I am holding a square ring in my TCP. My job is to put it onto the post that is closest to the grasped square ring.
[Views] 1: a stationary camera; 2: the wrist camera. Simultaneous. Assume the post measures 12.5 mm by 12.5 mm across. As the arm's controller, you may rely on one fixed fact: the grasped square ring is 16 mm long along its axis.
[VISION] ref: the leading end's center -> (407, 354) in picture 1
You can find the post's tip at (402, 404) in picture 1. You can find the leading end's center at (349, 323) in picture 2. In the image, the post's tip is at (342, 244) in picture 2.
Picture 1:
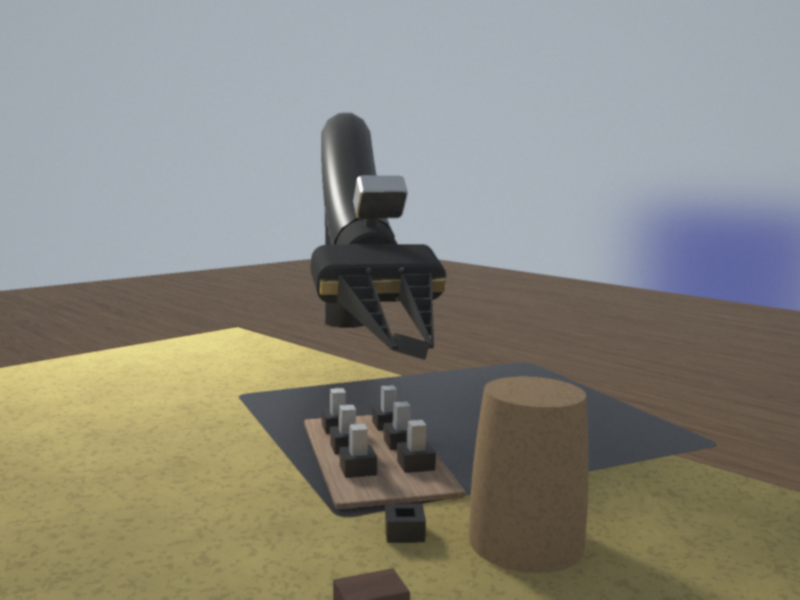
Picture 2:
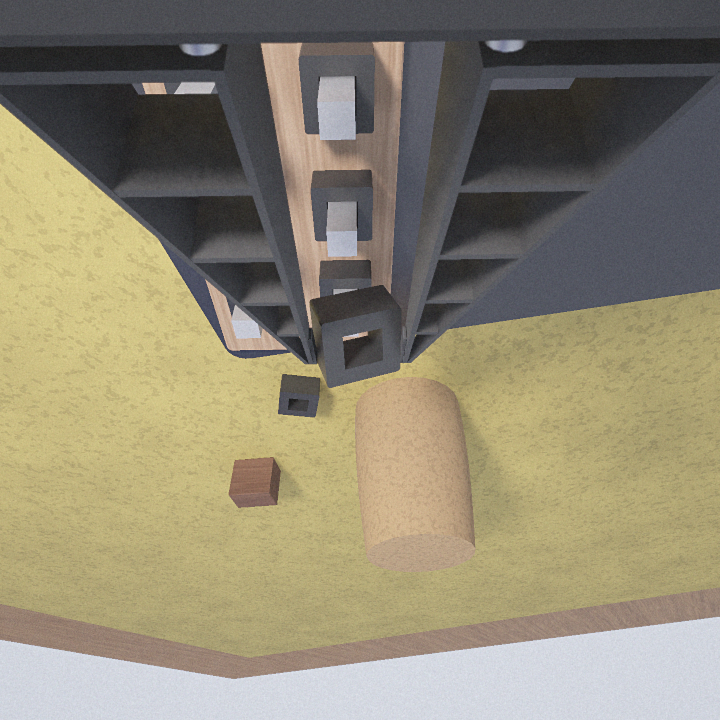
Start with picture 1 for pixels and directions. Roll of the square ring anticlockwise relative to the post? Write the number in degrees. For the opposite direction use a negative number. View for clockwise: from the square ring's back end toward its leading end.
0

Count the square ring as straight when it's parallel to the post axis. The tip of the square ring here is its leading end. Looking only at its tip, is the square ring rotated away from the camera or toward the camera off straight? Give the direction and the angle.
Toward the camera, 15°

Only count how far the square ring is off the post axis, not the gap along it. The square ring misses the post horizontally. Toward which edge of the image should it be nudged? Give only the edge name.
left

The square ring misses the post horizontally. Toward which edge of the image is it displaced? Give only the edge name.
right

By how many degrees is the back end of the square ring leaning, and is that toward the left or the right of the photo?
15°, toward the right.

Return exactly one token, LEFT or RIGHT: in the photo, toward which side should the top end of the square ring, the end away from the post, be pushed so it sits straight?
LEFT

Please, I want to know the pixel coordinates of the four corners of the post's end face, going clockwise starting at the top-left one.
(393, 402), (407, 401), (410, 405), (397, 406)

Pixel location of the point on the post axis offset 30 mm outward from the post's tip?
(402, 372)

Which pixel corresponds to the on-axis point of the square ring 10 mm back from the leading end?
(410, 344)

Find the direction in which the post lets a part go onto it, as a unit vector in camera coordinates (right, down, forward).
[-0.02, 0.98, 0.19]

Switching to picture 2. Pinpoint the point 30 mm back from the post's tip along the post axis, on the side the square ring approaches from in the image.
(341, 290)

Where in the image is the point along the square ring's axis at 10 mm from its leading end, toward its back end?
(357, 339)

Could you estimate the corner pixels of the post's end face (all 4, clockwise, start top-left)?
(326, 231), (356, 231), (357, 256), (328, 256)

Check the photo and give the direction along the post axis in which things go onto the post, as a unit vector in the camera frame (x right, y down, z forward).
[-0.01, -0.75, 0.66]

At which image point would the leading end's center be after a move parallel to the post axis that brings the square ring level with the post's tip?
(349, 248)

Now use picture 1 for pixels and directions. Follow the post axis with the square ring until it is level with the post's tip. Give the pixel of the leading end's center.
(405, 404)
